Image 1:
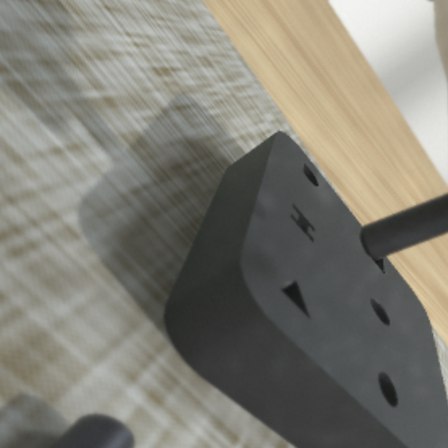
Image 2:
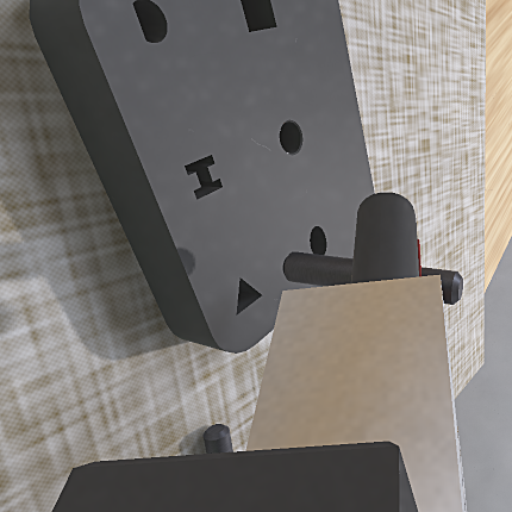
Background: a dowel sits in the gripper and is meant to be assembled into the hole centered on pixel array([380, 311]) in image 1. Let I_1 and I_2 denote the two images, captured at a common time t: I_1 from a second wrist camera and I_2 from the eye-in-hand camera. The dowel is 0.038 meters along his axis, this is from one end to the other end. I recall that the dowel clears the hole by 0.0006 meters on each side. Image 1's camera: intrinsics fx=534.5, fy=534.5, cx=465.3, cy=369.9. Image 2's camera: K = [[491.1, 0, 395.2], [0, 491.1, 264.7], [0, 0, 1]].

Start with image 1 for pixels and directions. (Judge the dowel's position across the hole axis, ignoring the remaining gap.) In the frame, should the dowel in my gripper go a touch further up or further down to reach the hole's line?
down
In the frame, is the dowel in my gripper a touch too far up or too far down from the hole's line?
up
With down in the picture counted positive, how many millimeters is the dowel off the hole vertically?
-13.1 mm
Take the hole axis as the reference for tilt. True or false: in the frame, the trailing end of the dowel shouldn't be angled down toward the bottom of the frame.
True
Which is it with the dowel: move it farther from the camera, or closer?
Move it farther from the camera, 29.8 mm.
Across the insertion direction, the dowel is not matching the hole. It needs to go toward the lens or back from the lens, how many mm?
Back from the lens, 29.8 mm.
